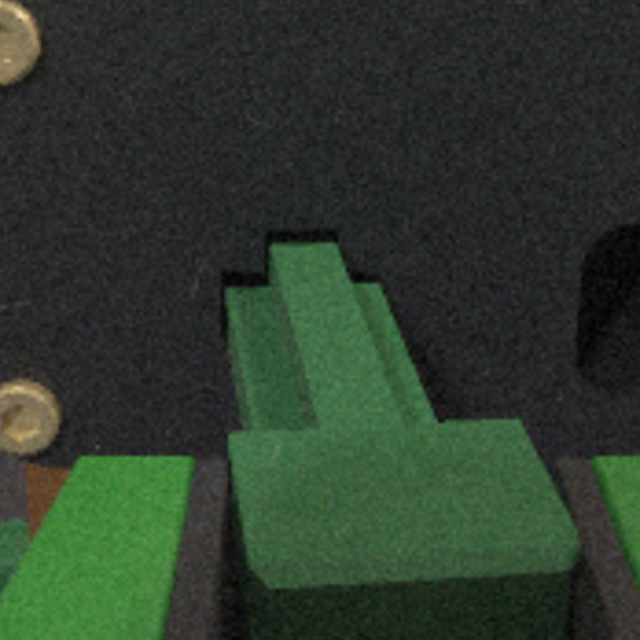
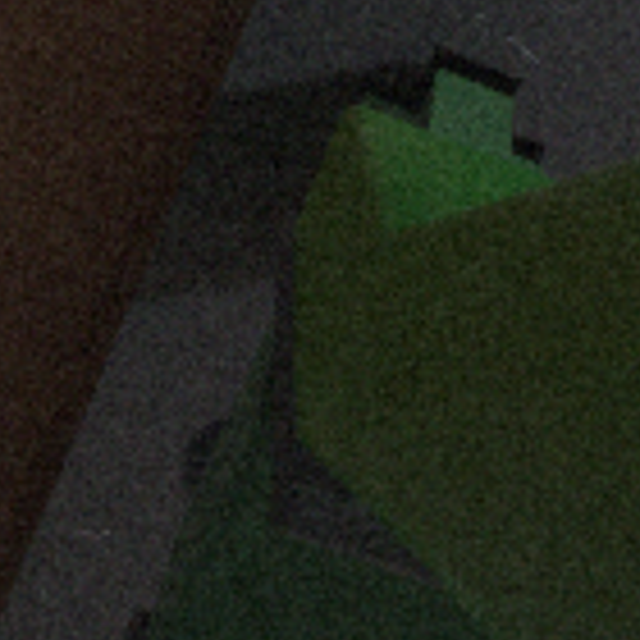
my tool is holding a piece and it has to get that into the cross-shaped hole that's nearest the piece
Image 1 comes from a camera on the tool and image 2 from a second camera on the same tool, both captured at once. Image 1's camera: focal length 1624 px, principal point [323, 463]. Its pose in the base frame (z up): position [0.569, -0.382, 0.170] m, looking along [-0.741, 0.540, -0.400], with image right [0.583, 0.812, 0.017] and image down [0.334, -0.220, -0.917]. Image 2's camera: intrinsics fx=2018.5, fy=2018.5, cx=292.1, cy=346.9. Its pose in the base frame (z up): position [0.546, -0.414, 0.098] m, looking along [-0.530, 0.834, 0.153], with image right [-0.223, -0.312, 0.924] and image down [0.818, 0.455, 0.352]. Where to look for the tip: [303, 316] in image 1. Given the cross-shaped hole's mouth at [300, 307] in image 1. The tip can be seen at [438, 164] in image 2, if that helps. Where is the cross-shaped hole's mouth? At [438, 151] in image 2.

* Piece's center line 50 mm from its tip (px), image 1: [394, 629]
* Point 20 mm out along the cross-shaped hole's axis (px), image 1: [297, 386]
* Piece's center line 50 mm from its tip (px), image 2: [384, 563]
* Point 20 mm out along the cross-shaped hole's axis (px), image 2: [458, 250]
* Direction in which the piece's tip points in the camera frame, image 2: [0.12, -0.48, 0.87]
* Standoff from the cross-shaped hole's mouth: 2.3 mm
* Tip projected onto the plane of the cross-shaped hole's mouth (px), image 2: [436, 154]
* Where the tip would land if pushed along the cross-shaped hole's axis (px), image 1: [303, 307]

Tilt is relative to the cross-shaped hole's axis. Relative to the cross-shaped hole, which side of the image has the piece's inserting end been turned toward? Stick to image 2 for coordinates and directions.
Right

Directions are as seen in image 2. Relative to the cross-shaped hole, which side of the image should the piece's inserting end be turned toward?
Left

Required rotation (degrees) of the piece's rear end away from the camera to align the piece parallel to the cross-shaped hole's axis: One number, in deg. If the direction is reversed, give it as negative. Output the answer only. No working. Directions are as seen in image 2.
-3.4
